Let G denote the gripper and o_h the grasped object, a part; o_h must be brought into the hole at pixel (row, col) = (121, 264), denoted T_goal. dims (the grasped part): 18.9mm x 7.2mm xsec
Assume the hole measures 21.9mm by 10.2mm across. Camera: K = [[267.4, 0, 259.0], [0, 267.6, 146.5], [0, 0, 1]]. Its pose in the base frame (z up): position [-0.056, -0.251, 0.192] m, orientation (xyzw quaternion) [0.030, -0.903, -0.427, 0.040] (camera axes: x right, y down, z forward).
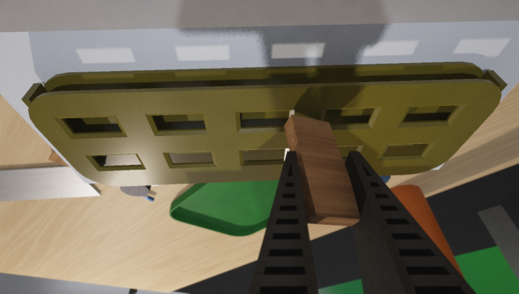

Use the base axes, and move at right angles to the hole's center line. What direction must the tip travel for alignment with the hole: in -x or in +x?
+x

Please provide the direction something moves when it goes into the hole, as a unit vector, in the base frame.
[0.00, 0.00, -1.00]

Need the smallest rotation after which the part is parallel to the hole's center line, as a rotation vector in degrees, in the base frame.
[0, 3, 0]

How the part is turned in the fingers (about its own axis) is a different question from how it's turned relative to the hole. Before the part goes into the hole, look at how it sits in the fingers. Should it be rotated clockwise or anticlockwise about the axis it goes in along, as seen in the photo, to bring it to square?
It should be rotated anticlockwise.

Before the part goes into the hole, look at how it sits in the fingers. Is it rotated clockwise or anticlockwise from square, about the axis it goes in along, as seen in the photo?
It's rotated clockwise from square.

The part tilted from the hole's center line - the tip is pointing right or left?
Left

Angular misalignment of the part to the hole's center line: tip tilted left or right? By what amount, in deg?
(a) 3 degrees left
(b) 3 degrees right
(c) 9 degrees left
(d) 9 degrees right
a

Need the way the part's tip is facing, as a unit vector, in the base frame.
[0.05, 0.00, -1.00]

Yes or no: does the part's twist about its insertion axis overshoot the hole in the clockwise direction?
Yes

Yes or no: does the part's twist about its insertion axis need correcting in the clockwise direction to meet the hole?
No

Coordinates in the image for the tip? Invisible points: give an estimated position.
(306, 123)

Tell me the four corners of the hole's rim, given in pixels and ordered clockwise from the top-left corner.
(239, 114), (290, 112), (288, 128), (240, 130)

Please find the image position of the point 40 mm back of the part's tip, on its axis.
(330, 205)

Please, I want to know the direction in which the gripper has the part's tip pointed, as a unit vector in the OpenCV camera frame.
[-0.10, -0.77, 0.63]

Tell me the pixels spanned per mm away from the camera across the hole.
1.6

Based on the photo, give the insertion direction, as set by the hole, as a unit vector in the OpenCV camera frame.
[-0.05, -0.77, 0.63]

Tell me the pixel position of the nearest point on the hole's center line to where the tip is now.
(265, 125)

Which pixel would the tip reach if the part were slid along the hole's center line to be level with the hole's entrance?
(305, 119)
